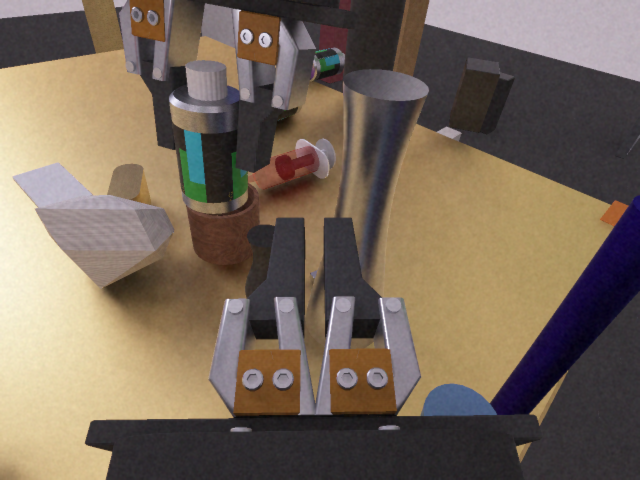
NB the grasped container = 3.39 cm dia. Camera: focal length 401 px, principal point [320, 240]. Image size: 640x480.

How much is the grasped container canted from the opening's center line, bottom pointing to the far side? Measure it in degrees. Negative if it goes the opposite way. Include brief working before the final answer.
If it were straight, the grasped container would be seen about 55° from end-on
It's seen about 57° from end-on
Its upper end leans 57 - 55 = 2° to the far side, so its bottom points to the near side
Final answer: -2

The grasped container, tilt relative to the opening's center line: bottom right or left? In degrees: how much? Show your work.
Bottom at [216, 198]
50 mm back along its center line: [209, 106]
If it were straight, that would be at [205, 108]
The difference has a component of 3.4 px right
At about 2.26 px/mm, that's 3.4 / 2.26 = 1.5 mm
Its upper end leans asin(1.5 / 50) = 2° that way, so its bottom points left
Final answer: Left, 2°

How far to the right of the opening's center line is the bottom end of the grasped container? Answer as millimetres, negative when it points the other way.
-3.9

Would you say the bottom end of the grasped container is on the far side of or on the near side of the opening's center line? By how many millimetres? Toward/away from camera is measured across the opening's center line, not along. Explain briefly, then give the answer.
Bottom at [216, 198], opening at [222, 196]
Gap along the axis ≈ 21.8 mm
Pushed straight in, it lands at [219, 229]
Its miss has a component of 32.7 px to the near side
Scale that way ≈ 1.0 px/mm
Offset = 32.7 / 1.0 = 32.7 mm
Final answer: Near side, 32.7 mm
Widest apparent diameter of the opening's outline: 65 px
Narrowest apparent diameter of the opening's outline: 36 px
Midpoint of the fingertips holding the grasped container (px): [214, 154]
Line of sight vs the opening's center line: 55°
